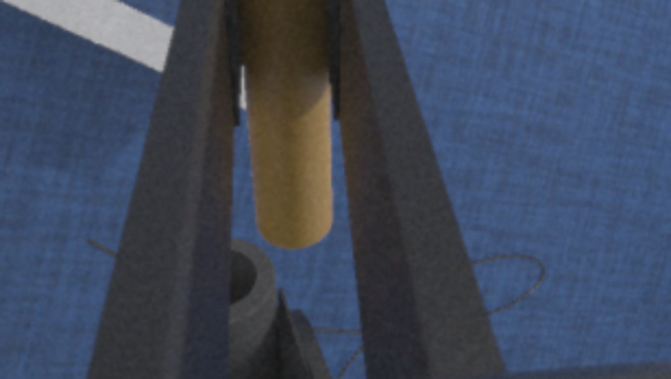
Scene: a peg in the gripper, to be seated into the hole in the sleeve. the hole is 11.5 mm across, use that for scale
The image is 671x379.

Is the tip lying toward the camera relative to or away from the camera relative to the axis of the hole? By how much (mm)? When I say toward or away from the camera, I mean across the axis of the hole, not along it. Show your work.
Tip at (294, 219), hole at (220, 277)
Gap along the axis ≈ 16.3 mm
Pushed straight in, it lands at (297, 295)
Its miss has a component of 26.1 px toward the camera
Scale that way ≈ 5.12 px/mm
Offset = 26.1 / 5.12 = 5.1 mm
Answer: Toward, 5.1 mm
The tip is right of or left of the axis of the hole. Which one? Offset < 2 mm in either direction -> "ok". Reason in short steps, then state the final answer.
Tip at (294, 219), hole at (220, 277)
Gap along the axis ≈ 16.3 mm
Pushed straight in, it lands at (297, 295)
Its miss has a component of 75.1 px right
Scale that way ≈ 6.43 px/mm
Offset = 75.1 / 6.43 = 11.7 mm
Answer: Right
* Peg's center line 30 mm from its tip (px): (285, 53)
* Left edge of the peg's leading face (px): (256, 223)
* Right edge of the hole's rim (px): (256, 273)
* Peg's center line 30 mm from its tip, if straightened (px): (288, 49)
